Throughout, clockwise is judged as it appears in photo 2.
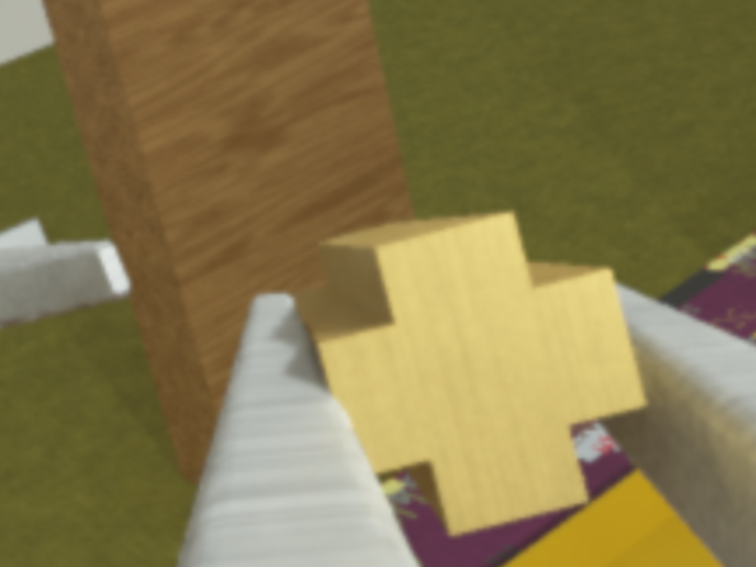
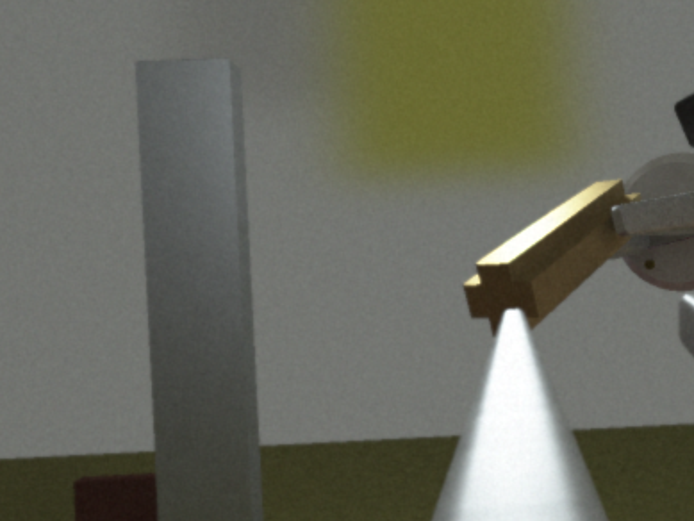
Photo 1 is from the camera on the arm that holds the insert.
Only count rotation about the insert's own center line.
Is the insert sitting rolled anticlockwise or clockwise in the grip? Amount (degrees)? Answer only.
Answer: 10° clockwise

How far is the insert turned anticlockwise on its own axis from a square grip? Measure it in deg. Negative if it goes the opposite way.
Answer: -10
